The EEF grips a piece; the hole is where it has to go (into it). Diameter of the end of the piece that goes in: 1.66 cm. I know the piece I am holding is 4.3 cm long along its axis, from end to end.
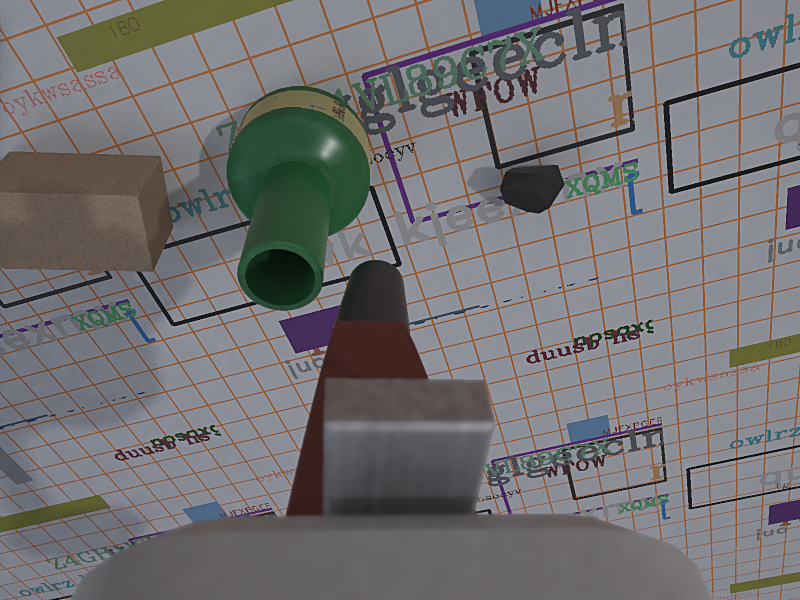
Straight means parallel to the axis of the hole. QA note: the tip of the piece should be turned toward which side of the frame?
Left
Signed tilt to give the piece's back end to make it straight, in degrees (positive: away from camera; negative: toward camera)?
+8.2°
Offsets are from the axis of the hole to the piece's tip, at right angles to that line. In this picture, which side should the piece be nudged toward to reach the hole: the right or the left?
It should be nudged toward the left.
